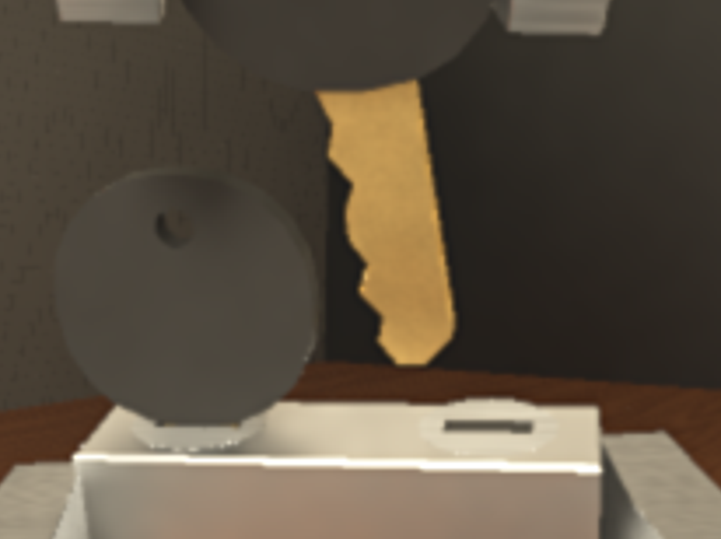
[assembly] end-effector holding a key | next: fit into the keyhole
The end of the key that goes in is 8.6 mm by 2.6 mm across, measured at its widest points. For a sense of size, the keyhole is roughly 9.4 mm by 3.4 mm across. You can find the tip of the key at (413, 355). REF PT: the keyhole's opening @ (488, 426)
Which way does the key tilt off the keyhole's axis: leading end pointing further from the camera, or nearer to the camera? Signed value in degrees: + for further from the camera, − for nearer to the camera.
+17
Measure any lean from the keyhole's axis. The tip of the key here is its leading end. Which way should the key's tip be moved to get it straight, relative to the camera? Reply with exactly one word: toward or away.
toward
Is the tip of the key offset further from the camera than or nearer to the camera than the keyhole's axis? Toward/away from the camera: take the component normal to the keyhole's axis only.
Nearer
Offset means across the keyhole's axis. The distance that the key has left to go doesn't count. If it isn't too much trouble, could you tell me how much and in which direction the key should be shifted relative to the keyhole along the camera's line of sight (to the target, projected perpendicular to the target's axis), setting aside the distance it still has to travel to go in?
4.6 mm away from the camera
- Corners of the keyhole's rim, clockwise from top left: (445, 419), (533, 421), (532, 433), (442, 432)
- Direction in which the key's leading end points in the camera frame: [0.15, 0.73, 0.66]
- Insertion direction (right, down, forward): [0.03, 0.91, 0.42]
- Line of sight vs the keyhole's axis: 67°
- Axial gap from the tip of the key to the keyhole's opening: 9.8 mm
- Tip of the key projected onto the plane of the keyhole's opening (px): (416, 445)
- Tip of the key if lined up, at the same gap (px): (487, 338)
